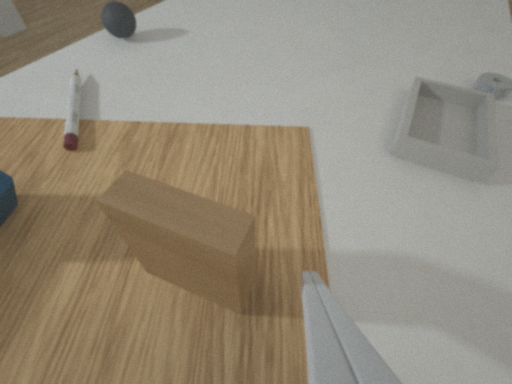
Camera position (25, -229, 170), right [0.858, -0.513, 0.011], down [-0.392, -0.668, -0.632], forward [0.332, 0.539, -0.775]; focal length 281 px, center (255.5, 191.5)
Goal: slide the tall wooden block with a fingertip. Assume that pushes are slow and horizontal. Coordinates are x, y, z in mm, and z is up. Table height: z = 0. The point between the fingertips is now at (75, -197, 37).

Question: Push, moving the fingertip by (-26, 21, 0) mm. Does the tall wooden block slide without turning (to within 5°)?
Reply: Yes

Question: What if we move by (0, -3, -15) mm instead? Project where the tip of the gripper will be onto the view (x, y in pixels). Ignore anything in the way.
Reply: (307, 297)

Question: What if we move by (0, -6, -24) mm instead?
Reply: (307, 306)

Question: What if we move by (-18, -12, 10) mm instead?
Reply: (294, 316)

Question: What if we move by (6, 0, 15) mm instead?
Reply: (323, 261)

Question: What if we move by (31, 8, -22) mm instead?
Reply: (336, 258)
